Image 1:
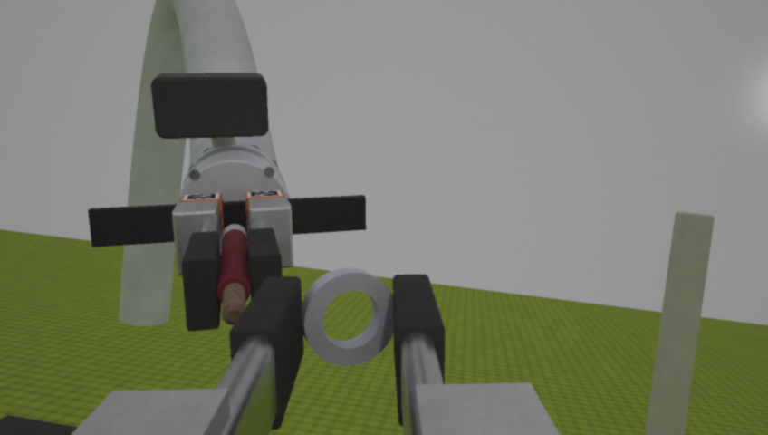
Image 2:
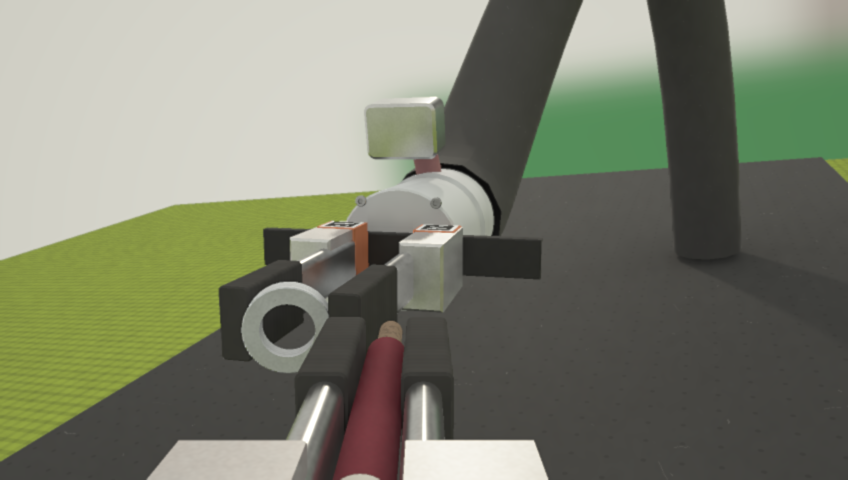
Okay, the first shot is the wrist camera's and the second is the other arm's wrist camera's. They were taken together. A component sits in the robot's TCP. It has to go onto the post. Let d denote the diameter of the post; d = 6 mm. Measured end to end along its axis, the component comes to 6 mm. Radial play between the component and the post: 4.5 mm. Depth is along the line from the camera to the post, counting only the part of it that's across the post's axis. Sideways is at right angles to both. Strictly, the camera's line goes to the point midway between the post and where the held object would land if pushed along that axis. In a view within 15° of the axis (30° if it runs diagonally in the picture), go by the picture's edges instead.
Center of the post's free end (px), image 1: [233, 315]
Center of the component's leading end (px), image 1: [345, 312]
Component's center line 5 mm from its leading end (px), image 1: [351, 318]
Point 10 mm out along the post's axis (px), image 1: [233, 330]
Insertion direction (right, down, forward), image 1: [-0.24, -0.19, 0.95]
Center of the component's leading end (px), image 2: [287, 330]
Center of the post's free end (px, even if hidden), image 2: [391, 330]
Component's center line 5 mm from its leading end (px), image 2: [289, 325]
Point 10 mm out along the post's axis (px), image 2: [393, 320]
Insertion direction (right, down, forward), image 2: [0.00, 0.15, -0.99]
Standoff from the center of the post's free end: 3.0 mm
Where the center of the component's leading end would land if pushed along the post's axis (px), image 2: [285, 334]
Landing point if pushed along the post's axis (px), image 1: [343, 309]

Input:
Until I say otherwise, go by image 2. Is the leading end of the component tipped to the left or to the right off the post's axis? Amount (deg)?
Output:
Right, 6.1°

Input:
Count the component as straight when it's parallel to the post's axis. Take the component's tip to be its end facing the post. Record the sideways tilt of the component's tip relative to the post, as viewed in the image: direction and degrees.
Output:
Right, 6.1°

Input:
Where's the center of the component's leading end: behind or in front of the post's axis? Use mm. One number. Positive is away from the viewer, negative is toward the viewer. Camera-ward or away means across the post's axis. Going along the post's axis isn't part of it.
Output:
12.6

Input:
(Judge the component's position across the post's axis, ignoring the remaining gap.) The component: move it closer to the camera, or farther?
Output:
Closer

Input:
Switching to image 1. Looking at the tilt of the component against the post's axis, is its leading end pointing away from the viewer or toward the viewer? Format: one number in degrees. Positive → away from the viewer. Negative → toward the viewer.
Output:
1.1

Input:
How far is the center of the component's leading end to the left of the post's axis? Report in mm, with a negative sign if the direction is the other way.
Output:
-27.7

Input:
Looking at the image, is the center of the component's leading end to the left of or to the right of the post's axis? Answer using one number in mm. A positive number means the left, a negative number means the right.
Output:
-27.7

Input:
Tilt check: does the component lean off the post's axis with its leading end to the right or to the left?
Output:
Left

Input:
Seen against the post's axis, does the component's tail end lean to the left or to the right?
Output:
Right
